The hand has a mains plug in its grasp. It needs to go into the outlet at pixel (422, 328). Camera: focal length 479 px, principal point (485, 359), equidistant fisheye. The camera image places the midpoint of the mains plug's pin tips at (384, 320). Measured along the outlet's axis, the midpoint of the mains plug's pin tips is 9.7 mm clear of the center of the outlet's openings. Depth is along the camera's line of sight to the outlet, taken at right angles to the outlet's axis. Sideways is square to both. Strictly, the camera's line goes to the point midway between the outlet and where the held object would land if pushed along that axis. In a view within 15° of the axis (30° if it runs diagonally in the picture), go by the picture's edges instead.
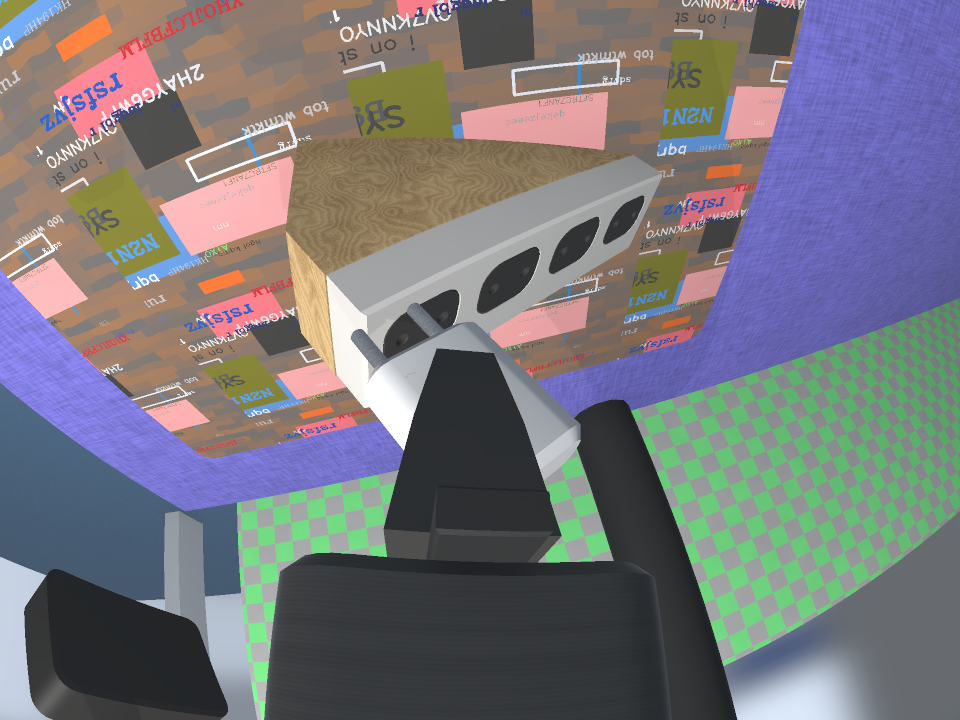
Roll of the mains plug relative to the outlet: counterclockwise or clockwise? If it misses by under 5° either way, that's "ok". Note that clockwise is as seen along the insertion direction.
ok

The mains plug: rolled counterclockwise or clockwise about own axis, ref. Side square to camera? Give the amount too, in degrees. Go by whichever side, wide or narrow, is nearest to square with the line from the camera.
clockwise, 27°

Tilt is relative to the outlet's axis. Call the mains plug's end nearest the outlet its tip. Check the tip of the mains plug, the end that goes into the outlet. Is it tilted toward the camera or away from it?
Away from it

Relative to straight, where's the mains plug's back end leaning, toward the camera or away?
It's leaning toward the camera.

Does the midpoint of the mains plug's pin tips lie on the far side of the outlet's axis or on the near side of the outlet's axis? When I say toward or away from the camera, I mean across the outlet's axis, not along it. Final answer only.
near side

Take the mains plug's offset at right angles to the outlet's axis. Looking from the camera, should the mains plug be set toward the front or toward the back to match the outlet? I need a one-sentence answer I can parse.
It should be set toward the back.
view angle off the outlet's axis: 62°
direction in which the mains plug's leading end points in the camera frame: [-0.64, -0.64, 0.41]
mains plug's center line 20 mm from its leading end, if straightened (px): (428, 366)
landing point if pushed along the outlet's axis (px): (365, 300)
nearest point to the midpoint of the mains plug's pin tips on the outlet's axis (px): (439, 345)
